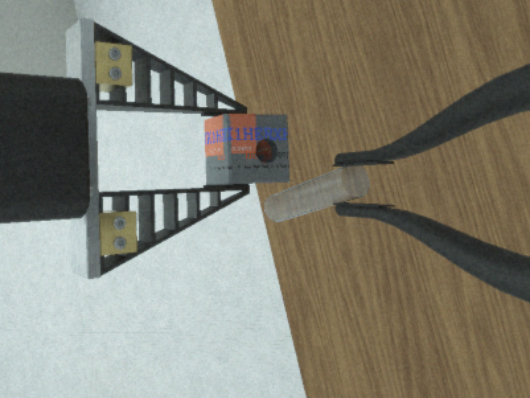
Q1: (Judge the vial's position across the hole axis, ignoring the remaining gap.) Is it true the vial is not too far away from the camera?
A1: Yes
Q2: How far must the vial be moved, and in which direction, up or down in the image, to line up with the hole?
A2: 25.8 mm up
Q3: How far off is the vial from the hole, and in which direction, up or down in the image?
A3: 25.8 mm down
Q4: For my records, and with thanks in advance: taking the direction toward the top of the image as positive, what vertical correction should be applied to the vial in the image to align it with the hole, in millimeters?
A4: +25.8 mm
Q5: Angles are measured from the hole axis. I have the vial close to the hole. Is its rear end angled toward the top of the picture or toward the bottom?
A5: Top
